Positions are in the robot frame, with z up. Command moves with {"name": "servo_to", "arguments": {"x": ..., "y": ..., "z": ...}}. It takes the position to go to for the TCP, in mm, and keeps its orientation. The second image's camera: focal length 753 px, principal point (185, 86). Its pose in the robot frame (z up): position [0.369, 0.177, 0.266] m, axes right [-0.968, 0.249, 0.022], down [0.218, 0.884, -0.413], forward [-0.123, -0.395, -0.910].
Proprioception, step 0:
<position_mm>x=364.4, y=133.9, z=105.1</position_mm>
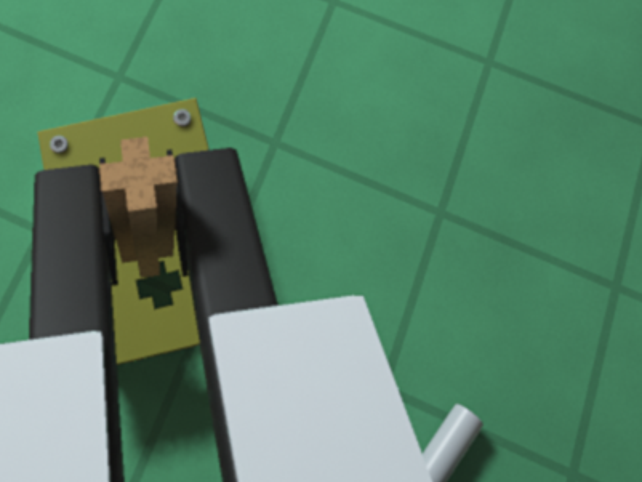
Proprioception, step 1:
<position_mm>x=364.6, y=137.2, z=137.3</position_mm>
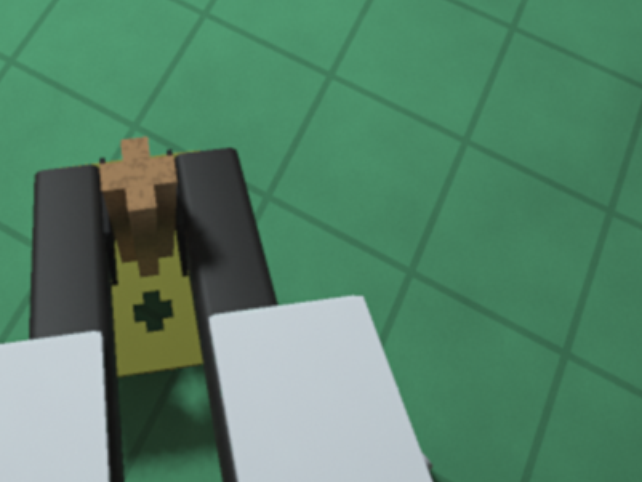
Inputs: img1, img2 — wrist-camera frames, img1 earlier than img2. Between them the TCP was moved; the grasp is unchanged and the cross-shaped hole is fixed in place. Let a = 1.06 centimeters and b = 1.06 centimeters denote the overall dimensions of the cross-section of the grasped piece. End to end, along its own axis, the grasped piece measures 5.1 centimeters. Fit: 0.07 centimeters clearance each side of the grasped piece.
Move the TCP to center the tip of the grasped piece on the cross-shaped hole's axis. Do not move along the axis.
{"name": "servo_to", "arguments": {"x": 364.9, "y": 137.8, "z": 137.3}}

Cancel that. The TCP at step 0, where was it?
x=364.4, y=133.9, z=105.1

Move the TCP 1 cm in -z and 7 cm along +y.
{"name": "servo_to", "arguments": {"x": 364.6, "y": 207.2, "z": 127.3}}
